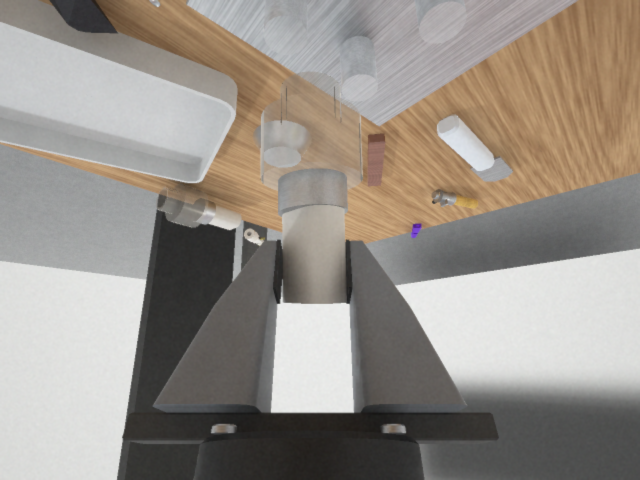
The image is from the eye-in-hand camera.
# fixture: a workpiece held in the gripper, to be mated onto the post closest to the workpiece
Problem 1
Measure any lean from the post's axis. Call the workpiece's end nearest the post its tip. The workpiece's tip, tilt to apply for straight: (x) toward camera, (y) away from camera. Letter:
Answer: y
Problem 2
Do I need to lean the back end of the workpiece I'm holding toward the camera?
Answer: Yes.
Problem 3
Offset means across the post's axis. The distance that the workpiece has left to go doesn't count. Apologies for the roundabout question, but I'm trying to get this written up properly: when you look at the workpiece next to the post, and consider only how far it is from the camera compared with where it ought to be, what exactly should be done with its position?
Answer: Move it closer to the camera
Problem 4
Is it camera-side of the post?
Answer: No.
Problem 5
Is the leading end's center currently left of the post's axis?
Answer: no
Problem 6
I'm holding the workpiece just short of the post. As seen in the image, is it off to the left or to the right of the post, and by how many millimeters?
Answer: To the right, 9.6 mm
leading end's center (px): [310, 90]
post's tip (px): [285, 36]
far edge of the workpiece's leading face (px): [309, 106]
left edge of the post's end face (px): [263, 35]
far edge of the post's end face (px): [286, 54]
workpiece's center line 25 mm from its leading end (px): [311, 153]
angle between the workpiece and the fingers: 28 deg
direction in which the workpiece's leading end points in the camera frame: [-0.02, -0.99, 0.14]
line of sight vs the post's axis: 40 deg
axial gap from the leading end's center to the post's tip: 23.2 mm
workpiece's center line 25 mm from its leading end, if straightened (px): [311, 147]
